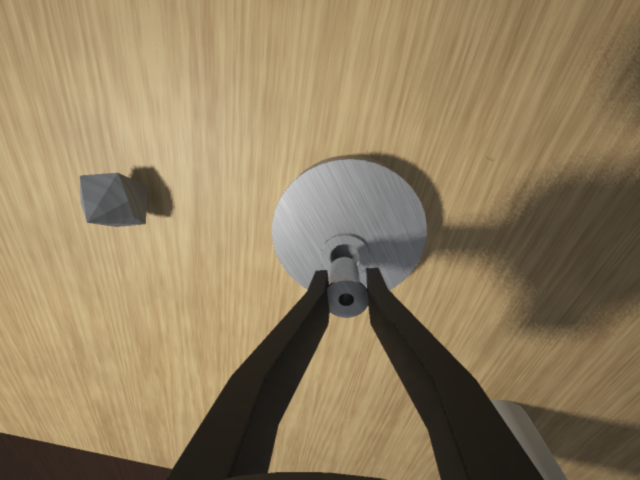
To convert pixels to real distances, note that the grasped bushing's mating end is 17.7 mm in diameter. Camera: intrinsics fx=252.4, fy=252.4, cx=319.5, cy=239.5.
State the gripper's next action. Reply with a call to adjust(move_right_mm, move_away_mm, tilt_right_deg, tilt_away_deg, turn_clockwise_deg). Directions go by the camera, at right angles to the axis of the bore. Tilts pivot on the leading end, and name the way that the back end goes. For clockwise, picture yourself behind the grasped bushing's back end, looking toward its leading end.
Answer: adjust(0.4, 2.6, -3, 0, 0)

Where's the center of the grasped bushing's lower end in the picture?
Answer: (344, 269)

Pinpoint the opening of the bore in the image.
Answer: (344, 257)

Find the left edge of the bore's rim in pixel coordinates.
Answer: (330, 257)

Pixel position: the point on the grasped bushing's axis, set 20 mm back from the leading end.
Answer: (345, 288)

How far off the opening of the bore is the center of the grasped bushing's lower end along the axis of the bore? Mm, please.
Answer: 20 mm

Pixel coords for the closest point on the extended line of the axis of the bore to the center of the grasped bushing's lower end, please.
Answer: (344, 273)

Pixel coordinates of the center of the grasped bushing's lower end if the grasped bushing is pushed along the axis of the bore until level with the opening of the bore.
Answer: (344, 254)

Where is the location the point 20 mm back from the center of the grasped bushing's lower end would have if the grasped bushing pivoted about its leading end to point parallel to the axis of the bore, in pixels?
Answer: (343, 288)
